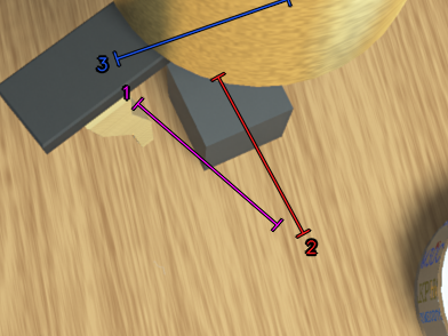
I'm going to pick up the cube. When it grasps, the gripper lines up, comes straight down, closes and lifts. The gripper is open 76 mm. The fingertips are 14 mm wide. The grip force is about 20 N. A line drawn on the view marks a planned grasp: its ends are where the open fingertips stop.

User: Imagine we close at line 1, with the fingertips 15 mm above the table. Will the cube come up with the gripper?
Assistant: No
